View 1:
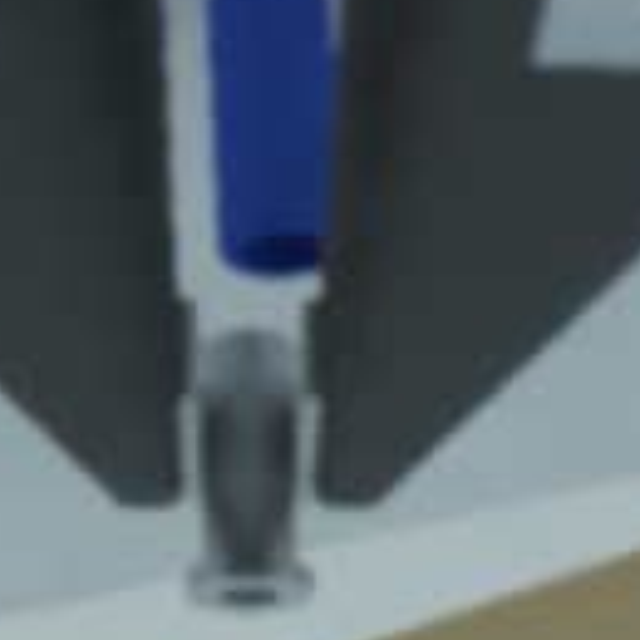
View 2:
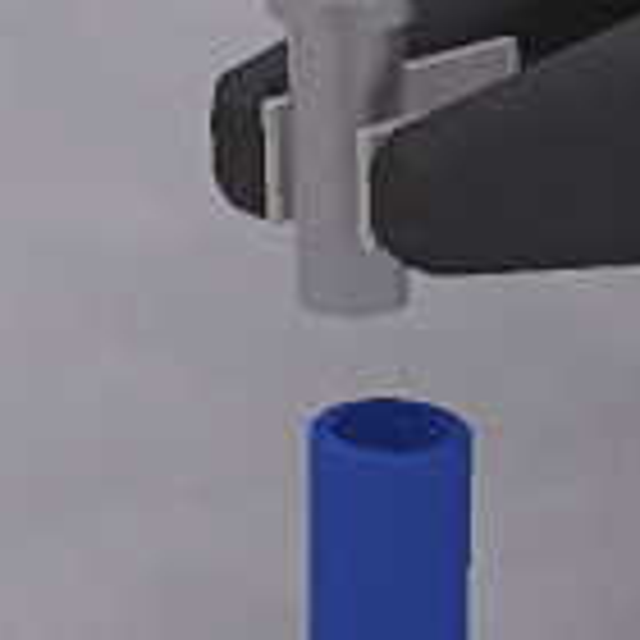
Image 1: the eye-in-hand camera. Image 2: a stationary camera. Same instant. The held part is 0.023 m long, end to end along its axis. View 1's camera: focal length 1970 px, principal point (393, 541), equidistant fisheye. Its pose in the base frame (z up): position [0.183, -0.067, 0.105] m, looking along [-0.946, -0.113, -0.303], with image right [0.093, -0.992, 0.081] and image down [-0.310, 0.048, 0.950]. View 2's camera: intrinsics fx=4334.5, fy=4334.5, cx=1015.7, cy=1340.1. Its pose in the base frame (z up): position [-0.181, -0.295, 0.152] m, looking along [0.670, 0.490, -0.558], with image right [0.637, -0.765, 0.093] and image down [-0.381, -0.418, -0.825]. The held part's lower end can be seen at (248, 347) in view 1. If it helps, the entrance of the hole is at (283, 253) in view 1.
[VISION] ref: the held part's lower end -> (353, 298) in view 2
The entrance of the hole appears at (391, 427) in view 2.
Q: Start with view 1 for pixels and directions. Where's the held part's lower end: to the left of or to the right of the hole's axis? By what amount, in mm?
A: 3.6 mm left
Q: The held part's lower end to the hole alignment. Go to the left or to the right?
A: Right
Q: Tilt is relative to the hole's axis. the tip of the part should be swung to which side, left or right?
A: left
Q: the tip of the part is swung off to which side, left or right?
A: right
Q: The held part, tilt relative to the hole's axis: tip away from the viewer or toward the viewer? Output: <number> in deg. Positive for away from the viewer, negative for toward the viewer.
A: 0
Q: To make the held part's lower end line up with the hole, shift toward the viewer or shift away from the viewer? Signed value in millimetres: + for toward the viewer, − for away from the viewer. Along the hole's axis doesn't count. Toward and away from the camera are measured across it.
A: 0.3
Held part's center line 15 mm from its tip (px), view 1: (248, 510)
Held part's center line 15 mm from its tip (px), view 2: (346, 90)
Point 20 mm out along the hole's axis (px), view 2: (394, 159)
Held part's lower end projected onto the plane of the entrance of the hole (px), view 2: (352, 413)
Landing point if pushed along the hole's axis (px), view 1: (243, 257)
